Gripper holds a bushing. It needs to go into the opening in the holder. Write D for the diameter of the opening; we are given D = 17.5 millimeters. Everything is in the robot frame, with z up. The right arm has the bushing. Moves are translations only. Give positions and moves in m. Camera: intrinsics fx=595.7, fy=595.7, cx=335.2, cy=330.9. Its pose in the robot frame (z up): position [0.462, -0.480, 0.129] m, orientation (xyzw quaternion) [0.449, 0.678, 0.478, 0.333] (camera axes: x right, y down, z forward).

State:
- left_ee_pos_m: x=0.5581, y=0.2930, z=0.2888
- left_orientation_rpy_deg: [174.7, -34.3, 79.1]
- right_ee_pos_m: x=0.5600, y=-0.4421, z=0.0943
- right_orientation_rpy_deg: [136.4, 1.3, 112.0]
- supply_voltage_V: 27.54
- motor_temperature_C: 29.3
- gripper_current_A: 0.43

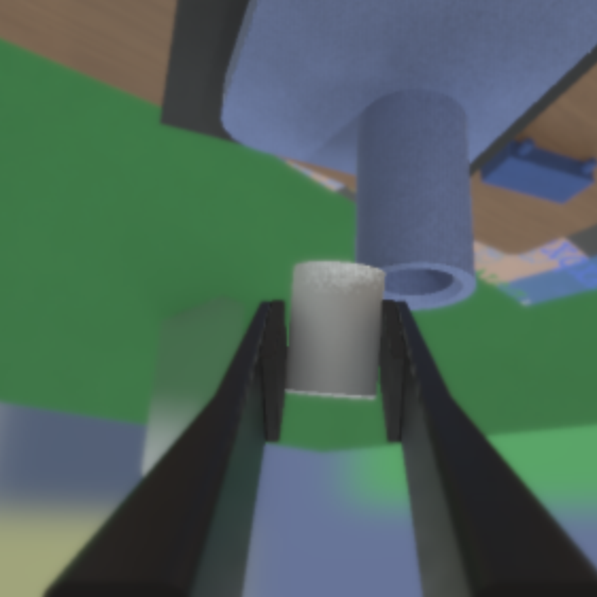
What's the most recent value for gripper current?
0.43 A
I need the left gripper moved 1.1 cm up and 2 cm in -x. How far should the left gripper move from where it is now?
x=-0.0200, y=0.0000, z=0.0110
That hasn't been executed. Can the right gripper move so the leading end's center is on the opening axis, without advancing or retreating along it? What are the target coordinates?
x=0.5747, y=-0.4180, z=0.0943
